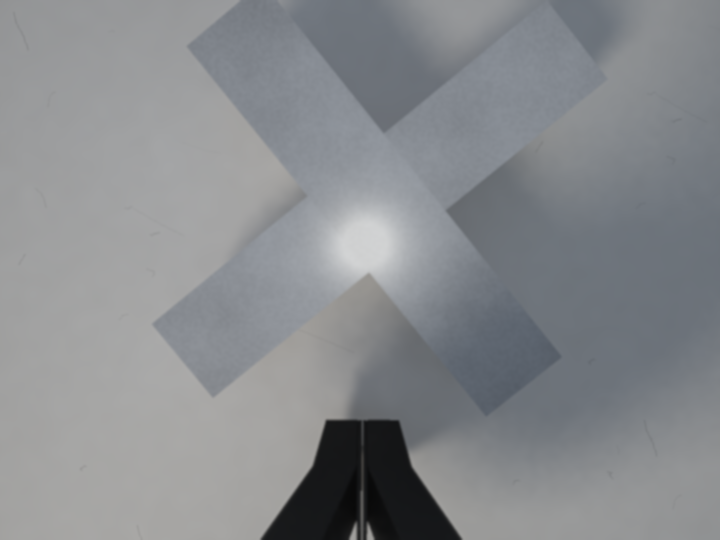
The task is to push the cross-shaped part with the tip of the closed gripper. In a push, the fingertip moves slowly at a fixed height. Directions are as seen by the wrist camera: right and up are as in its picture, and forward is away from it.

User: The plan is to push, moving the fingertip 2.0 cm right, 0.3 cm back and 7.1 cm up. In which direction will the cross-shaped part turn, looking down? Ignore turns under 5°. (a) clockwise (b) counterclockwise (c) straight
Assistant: b
